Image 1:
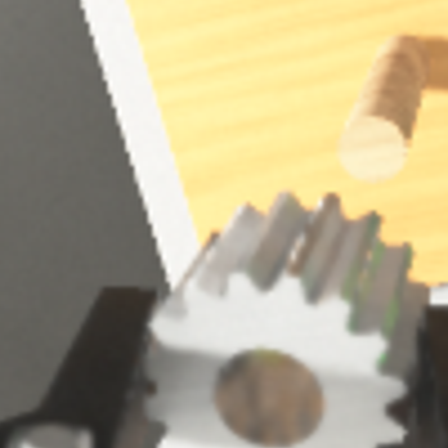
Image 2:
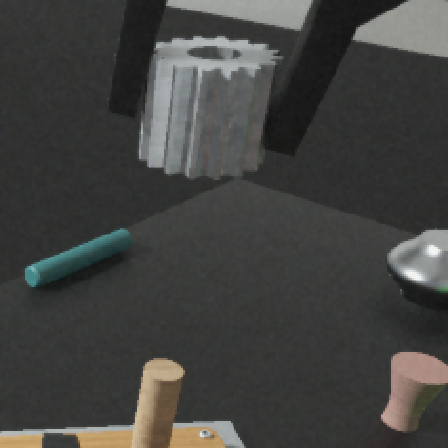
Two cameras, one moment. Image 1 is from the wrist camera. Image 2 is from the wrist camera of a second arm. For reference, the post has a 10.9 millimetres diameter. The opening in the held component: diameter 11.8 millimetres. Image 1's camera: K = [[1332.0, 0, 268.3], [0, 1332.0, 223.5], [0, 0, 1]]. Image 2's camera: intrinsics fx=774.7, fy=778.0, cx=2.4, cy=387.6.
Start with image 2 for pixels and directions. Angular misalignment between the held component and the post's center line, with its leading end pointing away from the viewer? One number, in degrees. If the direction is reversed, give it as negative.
2
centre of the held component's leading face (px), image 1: (310, 302)
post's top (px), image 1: (372, 150)
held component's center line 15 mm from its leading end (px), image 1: (283, 363)
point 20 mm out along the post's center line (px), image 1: (356, 193)
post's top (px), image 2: (164, 369)
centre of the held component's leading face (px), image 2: (199, 156)
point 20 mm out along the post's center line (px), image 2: (175, 306)
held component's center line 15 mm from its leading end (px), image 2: (209, 89)
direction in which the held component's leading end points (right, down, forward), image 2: [0.01, 0.80, 0.60]
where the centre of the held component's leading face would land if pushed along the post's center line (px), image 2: (161, 368)
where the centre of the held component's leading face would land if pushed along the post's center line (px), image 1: (367, 146)
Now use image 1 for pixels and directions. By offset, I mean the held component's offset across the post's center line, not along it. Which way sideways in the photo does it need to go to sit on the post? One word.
right
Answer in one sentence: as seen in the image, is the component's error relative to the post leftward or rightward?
Its error is leftward.
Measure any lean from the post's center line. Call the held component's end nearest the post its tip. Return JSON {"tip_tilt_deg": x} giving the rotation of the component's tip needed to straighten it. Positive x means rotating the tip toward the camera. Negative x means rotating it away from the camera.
{"tip_tilt_deg": -2}
